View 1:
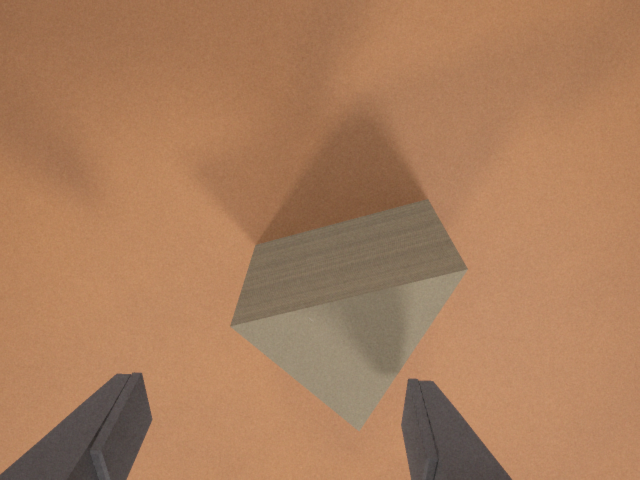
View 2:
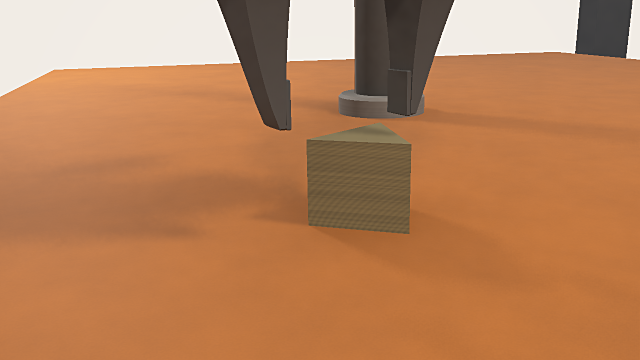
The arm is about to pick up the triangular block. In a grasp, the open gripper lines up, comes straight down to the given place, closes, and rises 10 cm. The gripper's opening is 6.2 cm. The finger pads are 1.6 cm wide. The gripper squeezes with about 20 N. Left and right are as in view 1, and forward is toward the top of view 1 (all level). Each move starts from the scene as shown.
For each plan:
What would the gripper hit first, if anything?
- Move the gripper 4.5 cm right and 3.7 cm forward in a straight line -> Nothing
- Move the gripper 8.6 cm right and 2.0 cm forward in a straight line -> Nothing
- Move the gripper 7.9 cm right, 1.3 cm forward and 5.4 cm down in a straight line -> The triangular block
